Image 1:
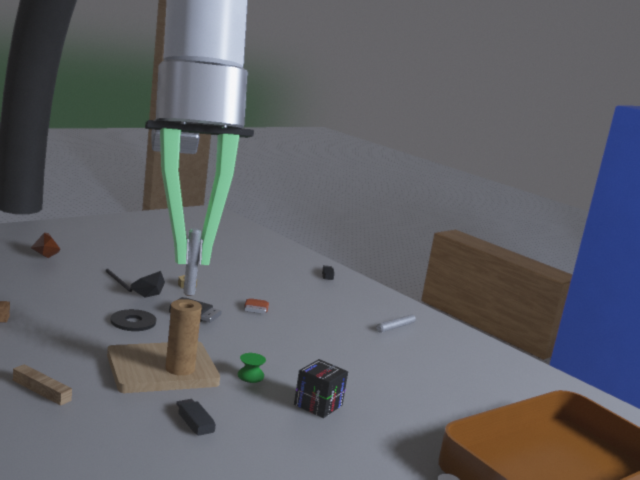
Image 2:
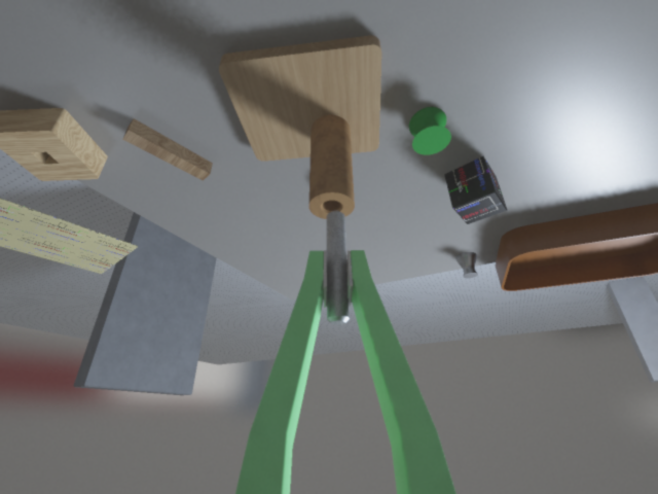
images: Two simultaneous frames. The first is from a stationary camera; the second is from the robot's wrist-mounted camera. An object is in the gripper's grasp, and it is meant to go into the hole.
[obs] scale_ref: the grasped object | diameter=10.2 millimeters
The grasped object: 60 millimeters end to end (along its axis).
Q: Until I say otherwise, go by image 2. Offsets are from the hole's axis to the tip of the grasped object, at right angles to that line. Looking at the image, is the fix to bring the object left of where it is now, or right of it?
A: The fix is to bring it left.
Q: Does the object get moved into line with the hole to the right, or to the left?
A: left
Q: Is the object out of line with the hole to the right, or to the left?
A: right
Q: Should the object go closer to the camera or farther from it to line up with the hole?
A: Farther
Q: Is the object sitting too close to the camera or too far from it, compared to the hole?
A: Too close
